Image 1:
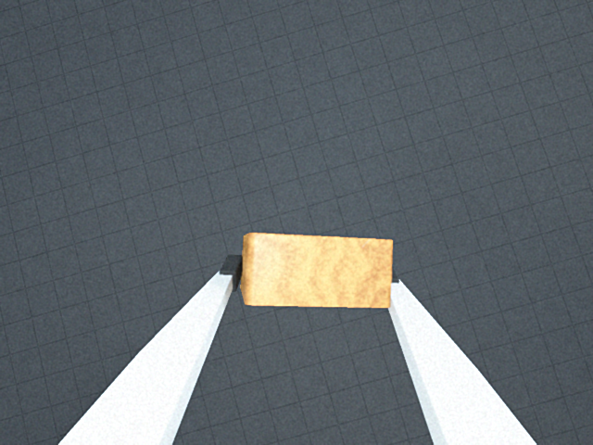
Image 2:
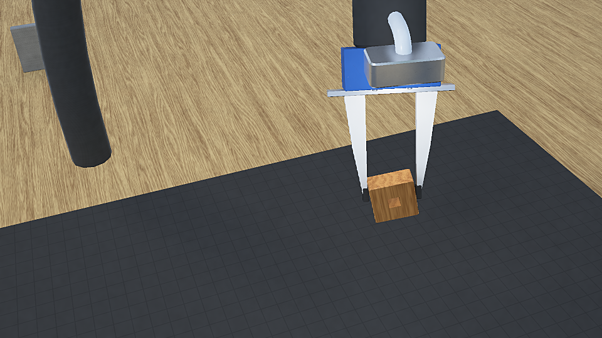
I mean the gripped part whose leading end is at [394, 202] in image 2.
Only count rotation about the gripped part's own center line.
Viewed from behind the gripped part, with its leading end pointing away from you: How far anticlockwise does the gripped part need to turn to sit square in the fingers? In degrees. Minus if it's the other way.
11
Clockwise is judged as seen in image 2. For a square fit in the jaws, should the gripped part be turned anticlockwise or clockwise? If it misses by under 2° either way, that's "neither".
clockwise
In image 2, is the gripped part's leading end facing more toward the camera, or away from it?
toward
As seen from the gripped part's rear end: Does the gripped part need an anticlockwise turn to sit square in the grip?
yes
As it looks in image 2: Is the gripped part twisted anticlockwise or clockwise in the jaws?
anticlockwise
